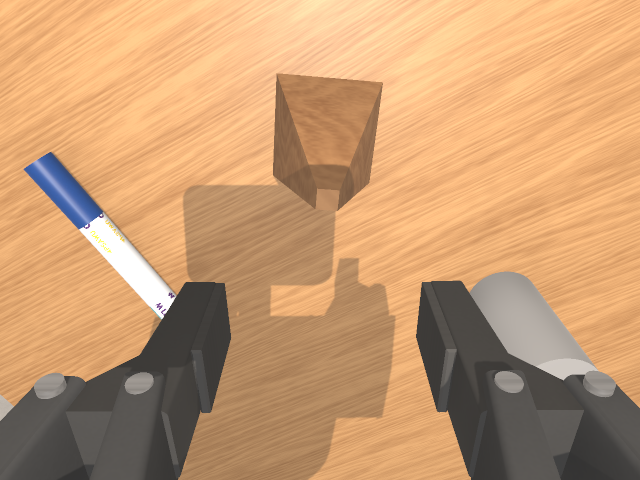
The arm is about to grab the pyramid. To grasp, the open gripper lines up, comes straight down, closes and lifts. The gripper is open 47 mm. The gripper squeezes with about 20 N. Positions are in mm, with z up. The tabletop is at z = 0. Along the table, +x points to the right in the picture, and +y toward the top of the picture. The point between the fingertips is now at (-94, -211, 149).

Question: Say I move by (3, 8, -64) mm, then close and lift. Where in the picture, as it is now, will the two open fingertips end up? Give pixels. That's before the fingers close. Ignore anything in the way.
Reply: (267, 187) and (396, 186)

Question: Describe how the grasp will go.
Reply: It's held firmly, and lifts cleanly.
